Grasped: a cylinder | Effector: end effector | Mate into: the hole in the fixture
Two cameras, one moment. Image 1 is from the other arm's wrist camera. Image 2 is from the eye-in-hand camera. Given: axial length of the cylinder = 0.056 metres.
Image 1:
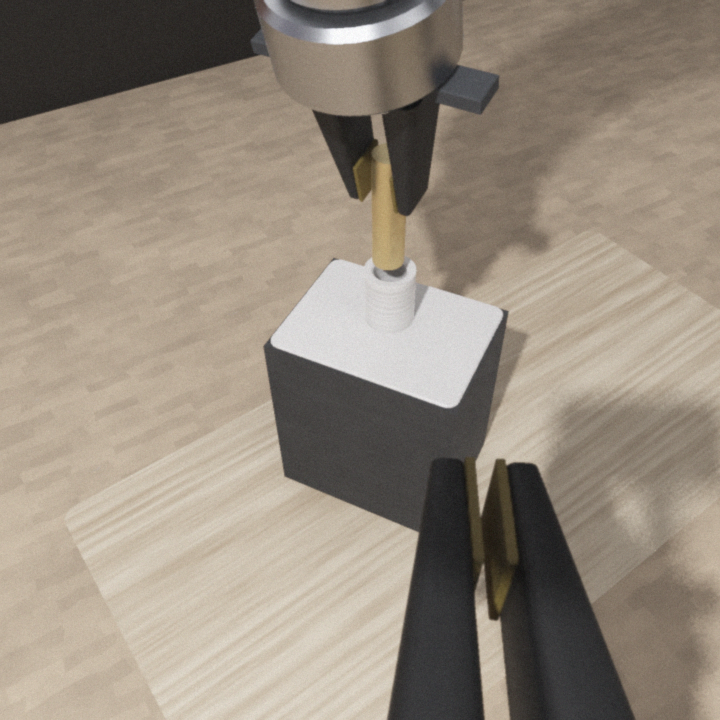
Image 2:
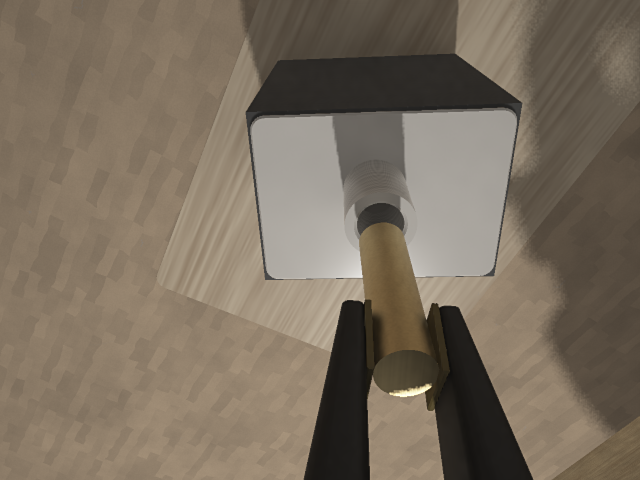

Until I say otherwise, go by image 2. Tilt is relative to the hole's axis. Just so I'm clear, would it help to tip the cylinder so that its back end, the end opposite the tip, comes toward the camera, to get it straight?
Yes
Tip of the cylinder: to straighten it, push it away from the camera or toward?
Away
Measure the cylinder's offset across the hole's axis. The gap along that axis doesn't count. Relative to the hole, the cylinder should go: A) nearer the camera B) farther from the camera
A
